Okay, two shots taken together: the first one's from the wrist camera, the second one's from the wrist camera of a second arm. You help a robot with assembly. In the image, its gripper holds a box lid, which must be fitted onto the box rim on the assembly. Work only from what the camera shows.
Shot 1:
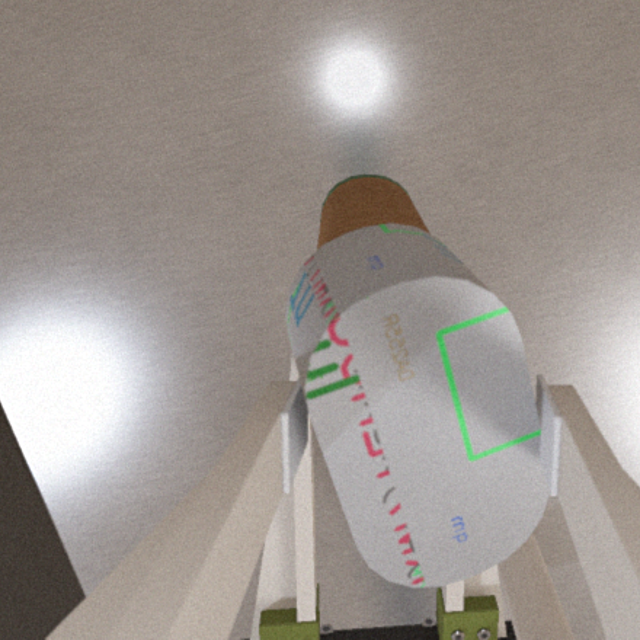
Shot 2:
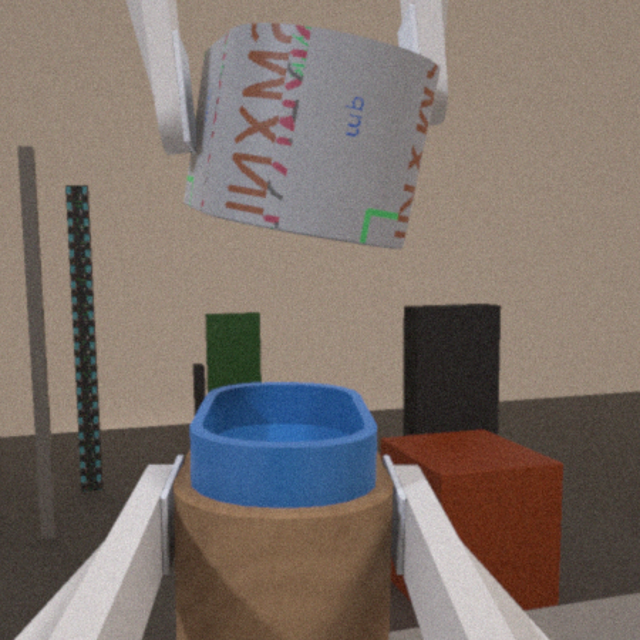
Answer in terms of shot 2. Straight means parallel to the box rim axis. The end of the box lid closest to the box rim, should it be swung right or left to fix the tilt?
It should be swung right.

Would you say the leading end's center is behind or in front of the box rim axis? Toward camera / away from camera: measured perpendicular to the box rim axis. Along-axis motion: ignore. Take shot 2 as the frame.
behind

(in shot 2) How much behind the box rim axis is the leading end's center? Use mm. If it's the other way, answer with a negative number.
11.6

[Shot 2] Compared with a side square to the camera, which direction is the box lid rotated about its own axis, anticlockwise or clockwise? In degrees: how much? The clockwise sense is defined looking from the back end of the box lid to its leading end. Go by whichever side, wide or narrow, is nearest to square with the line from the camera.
anticlockwise, 16°

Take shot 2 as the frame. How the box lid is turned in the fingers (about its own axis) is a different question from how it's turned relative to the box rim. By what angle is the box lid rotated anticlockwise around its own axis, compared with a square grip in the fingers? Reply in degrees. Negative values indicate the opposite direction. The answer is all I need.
15

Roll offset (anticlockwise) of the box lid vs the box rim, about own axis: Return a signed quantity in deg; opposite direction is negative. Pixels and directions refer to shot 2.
16

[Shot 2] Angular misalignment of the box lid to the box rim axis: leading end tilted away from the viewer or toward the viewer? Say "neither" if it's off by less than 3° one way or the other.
away

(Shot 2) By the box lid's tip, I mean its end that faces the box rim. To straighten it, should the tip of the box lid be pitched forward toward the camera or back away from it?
The tip should be pitched forward toward the camera.
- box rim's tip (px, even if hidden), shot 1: [385, 355]
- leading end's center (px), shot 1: [395, 364]
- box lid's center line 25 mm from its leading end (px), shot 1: [429, 430]
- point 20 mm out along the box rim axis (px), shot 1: [390, 388]
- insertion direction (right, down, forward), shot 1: [-0.12, -0.25, 0.96]
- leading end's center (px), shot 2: [284, 223]
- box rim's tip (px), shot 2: [283, 408]
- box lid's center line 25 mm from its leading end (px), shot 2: [307, 89]
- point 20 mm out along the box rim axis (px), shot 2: [284, 299]
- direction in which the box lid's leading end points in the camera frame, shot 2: [-0.17, 0.96, 0.21]
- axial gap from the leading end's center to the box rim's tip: 34.0 mm
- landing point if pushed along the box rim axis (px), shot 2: [283, 395]
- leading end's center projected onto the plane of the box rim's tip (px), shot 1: [385, 311]
